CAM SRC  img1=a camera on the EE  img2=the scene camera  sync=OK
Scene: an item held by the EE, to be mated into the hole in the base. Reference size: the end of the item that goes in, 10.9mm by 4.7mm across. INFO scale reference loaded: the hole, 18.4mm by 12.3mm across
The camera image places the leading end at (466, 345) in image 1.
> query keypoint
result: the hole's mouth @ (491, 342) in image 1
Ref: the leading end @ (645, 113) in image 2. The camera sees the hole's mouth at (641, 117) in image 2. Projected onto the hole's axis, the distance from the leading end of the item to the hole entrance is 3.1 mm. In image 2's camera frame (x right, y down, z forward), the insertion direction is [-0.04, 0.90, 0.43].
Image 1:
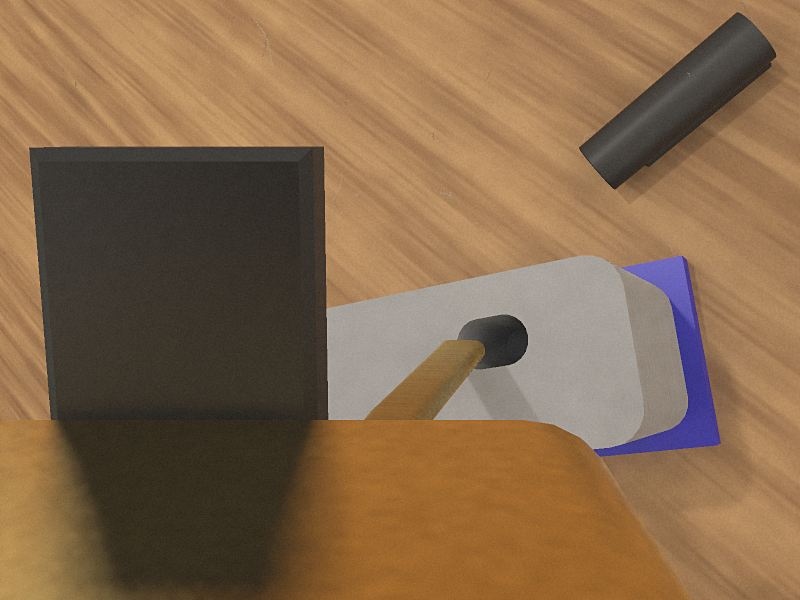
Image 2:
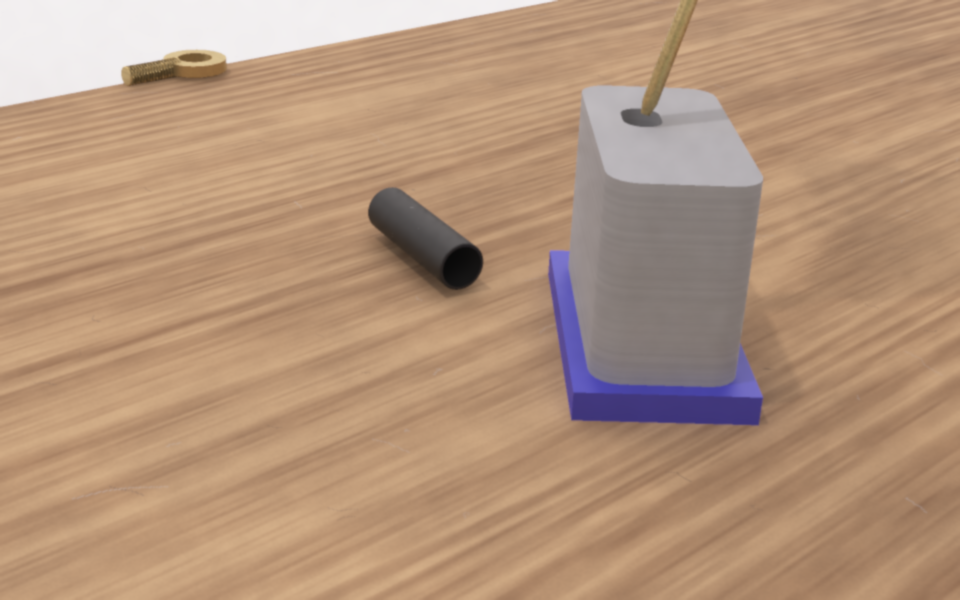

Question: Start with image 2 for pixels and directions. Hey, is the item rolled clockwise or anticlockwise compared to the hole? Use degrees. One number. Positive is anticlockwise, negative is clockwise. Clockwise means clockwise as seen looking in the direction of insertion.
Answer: -11.2
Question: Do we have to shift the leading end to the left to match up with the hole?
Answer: yes
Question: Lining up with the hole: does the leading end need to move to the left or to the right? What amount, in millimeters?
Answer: 1.0 mm left
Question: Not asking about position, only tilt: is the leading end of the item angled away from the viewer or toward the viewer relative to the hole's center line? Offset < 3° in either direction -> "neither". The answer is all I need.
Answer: toward
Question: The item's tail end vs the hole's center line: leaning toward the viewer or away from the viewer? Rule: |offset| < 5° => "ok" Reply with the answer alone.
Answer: away
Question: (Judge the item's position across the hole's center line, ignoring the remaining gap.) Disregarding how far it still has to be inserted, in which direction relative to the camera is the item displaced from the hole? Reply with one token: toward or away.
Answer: toward
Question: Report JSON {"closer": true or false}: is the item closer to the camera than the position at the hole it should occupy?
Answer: {"closer": true}
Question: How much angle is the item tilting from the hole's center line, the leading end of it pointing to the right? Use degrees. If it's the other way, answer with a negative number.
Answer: -15.6
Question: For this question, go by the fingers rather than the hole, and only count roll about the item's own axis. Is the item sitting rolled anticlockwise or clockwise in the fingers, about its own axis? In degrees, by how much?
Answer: 3.0° anticlockwise
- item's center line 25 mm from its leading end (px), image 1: (440, 373)
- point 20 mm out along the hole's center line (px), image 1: (458, 338)
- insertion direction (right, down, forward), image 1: [0.47, 0.09, 0.88]
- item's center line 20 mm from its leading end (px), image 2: (669, 50)
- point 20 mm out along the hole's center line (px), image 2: (647, 54)
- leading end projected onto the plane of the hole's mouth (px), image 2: (644, 123)
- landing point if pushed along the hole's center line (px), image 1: (471, 346)
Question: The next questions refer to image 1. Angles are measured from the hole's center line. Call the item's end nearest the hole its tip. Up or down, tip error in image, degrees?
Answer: Up 14.6°
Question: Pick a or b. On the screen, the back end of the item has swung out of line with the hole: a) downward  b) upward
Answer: a
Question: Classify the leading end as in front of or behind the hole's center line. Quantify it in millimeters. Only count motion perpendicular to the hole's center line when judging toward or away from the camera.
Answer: 5.2 mm behind
